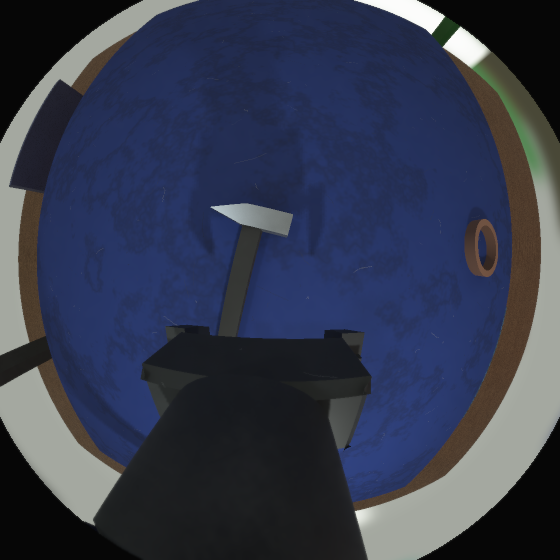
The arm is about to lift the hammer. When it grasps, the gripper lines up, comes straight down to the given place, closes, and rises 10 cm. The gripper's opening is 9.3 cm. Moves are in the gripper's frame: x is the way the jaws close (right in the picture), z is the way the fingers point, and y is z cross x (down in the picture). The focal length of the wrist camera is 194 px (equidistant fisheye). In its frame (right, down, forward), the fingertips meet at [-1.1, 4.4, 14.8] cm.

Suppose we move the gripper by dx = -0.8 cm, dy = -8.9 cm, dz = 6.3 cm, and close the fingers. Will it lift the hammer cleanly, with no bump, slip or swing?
Yes.

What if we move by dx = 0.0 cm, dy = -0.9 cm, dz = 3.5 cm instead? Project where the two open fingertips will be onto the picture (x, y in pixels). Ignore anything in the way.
[221, 310] and [316, 312]

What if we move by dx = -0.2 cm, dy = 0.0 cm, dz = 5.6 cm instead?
[225, 313] and [310, 315]

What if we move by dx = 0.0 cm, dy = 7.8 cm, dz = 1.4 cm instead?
[223, 394] and [313, 397]
